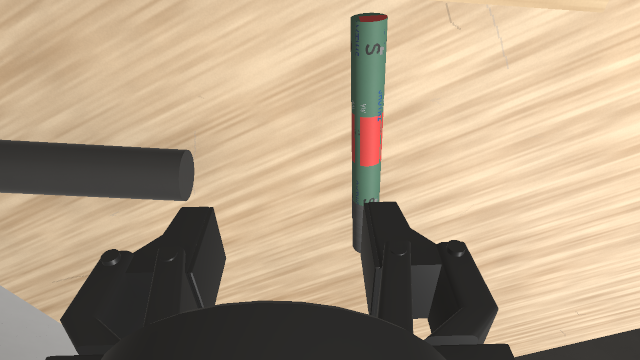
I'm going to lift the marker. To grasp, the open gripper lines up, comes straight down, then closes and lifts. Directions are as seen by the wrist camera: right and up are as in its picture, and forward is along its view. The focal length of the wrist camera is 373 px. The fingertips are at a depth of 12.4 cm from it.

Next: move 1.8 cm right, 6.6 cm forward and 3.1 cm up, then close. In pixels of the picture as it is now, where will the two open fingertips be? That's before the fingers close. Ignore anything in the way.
[291, 154] and [383, 152]

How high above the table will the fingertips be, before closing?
1.8 cm

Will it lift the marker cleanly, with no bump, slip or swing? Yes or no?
No

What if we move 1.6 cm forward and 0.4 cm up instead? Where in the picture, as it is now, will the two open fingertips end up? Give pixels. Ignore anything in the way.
[231, 217] and [357, 214]

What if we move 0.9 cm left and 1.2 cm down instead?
[193, 270] and [335, 267]
